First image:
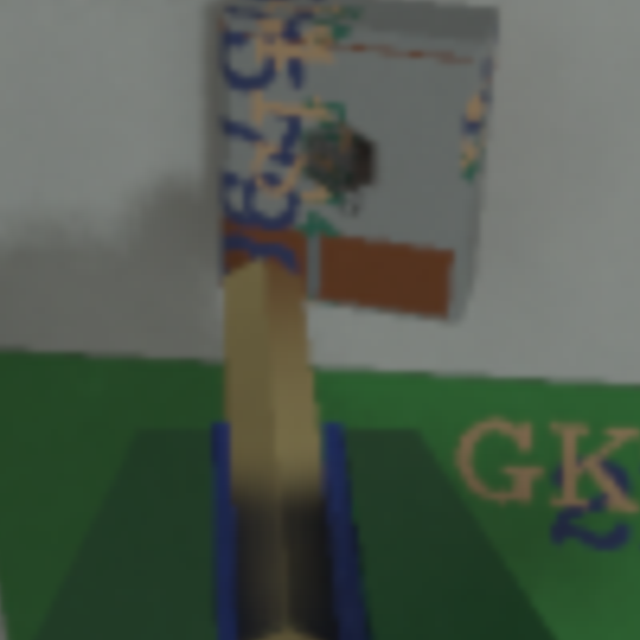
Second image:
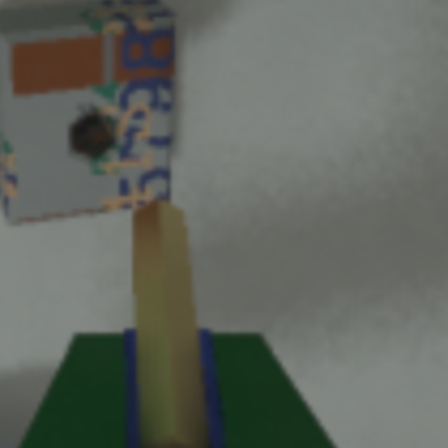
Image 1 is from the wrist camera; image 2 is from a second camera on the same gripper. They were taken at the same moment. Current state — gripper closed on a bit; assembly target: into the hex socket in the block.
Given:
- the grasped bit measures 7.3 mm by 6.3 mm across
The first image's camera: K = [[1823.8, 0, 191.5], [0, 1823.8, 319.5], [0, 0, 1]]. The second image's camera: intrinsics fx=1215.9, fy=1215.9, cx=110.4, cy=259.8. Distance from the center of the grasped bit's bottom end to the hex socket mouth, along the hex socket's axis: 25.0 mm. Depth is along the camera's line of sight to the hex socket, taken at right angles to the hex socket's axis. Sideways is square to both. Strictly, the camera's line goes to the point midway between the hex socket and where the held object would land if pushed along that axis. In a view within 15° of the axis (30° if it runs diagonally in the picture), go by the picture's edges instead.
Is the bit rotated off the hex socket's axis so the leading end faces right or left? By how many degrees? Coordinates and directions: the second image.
right, 14°
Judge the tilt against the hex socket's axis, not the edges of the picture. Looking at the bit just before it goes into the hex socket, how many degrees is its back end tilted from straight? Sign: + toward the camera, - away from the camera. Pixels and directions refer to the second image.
+9°
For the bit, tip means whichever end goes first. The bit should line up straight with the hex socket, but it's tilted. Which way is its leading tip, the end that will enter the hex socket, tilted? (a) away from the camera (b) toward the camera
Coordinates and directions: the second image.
a
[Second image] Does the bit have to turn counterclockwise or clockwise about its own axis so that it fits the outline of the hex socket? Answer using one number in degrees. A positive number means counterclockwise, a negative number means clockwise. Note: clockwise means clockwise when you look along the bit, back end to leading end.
0
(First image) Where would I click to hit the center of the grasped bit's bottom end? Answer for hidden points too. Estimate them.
[262, 294]
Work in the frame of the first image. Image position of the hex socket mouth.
[337, 163]
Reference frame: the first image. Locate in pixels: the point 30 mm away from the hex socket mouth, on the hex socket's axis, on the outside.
[253, 323]
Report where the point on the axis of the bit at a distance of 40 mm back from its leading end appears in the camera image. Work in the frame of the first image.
[283, 622]
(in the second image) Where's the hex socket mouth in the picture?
[96, 137]
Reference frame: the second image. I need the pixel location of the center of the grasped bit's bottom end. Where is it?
[158, 223]
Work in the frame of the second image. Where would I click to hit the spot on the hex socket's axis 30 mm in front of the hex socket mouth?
[166, 246]
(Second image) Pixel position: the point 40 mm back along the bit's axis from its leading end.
[172, 438]
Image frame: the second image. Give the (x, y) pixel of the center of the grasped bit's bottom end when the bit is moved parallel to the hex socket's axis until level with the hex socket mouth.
[100, 134]
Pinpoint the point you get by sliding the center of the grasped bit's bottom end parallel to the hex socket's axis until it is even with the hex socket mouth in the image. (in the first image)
[330, 165]
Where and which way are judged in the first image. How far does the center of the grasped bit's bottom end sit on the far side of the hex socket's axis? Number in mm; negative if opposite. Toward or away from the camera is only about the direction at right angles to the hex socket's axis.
+0.5
